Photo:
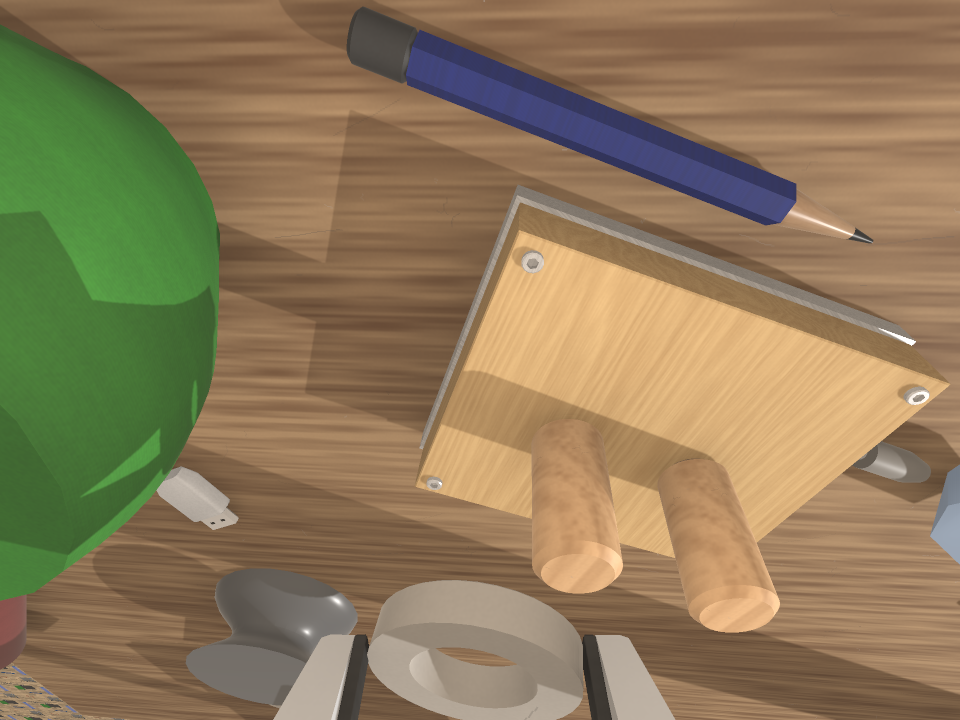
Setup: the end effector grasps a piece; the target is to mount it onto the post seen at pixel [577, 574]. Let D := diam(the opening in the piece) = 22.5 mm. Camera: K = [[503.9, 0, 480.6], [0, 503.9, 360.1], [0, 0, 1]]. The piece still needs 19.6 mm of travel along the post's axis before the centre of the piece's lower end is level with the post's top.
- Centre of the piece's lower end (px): (478, 637)
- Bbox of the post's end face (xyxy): [541, 554, 614, 593]
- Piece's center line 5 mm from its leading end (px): (474, 666)
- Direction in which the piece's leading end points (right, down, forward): [0.15, -0.58, 0.80]
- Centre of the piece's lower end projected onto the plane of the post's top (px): (486, 542)
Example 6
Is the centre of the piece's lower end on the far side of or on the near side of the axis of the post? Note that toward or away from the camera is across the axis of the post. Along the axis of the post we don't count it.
Near side
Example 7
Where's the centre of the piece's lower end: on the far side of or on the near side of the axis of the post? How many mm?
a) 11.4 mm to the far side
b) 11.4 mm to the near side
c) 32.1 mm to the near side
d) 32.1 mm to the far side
b
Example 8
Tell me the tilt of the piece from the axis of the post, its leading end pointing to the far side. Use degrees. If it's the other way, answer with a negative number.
2
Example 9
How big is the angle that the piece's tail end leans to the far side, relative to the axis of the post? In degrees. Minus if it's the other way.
-2
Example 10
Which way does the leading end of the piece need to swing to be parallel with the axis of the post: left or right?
Left
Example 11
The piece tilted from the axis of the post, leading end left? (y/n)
No
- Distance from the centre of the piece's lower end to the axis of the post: 23.0 mm
